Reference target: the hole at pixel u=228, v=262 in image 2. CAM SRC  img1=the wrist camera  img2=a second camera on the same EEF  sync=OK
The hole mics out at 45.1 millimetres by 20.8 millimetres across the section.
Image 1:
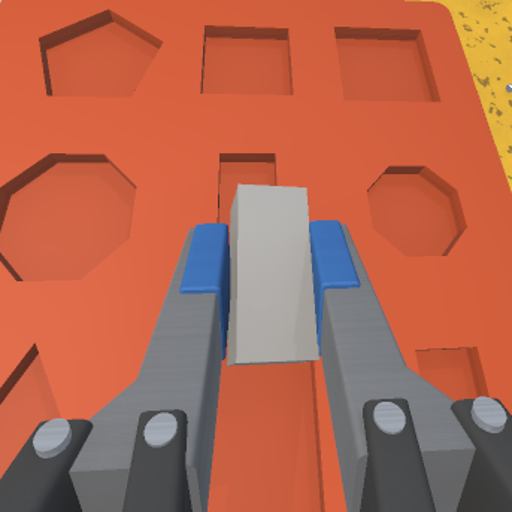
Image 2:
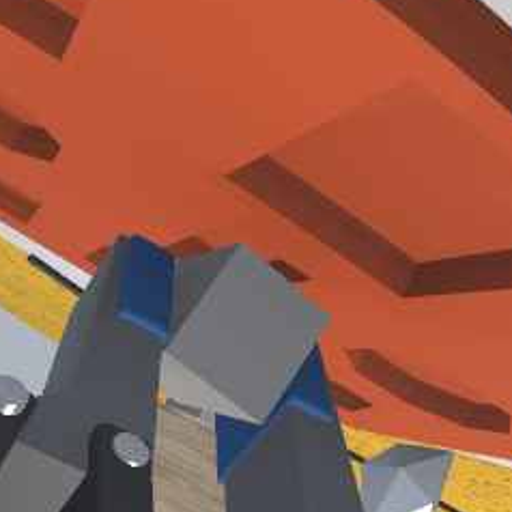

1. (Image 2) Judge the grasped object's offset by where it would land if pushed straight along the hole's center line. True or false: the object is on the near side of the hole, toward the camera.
True
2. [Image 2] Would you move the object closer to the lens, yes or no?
No
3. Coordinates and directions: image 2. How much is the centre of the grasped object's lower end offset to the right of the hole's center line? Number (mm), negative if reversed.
3.9
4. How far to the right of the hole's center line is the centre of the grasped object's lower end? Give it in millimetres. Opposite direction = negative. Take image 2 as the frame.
3.9
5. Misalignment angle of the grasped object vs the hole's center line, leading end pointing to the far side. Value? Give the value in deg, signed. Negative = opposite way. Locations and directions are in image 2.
2
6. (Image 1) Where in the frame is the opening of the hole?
(248, 210)
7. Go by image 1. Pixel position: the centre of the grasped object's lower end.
(261, 281)
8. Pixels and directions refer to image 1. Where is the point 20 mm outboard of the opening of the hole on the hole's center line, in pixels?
(249, 186)
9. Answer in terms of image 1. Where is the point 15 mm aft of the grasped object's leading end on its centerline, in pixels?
(271, 269)
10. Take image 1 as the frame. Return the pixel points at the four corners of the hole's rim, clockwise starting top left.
(219, 153), (275, 153), (280, 275), (215, 277)
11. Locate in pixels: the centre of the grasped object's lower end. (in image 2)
(236, 288)
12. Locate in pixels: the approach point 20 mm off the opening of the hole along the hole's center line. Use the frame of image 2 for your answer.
(184, 342)
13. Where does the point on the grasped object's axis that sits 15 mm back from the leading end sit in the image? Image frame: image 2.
(189, 355)
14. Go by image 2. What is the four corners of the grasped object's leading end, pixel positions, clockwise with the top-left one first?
(161, 265), (242, 241), (332, 317), (232, 322)
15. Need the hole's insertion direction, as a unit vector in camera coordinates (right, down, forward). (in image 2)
[0.46, -0.87, 0.18]
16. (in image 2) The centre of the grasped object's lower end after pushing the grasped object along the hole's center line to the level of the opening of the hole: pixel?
(262, 239)
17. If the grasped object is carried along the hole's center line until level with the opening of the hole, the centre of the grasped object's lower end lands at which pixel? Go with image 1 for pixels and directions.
(260, 288)
